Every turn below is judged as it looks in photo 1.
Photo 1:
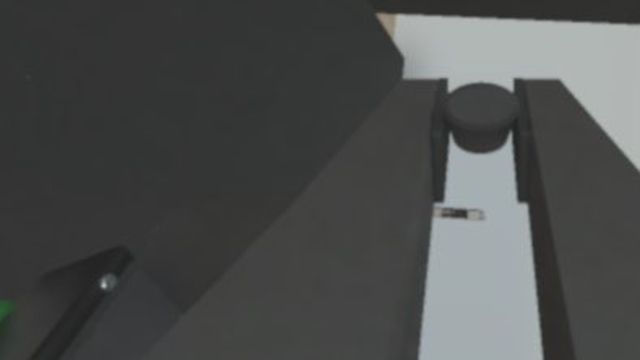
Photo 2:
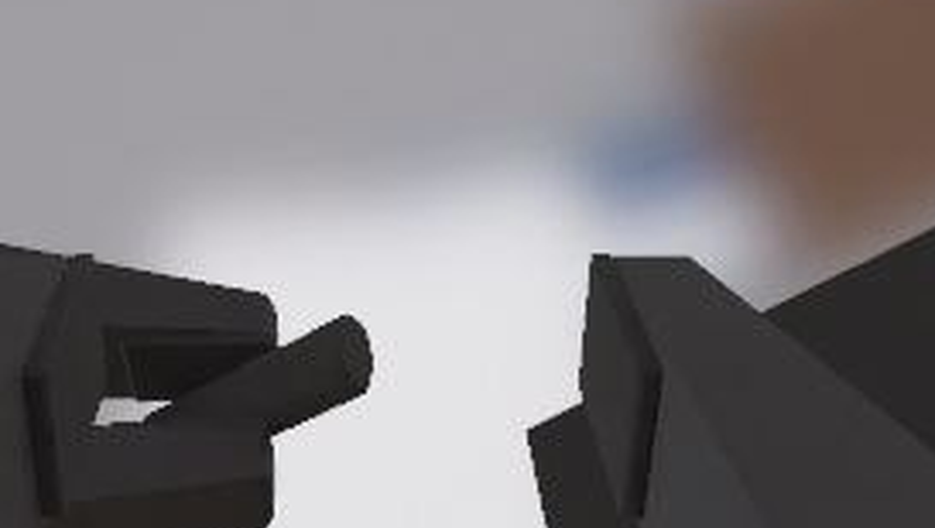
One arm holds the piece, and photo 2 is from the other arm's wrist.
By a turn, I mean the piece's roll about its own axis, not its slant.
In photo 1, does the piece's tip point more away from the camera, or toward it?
away
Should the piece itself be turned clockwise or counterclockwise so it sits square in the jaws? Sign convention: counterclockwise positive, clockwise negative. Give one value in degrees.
0
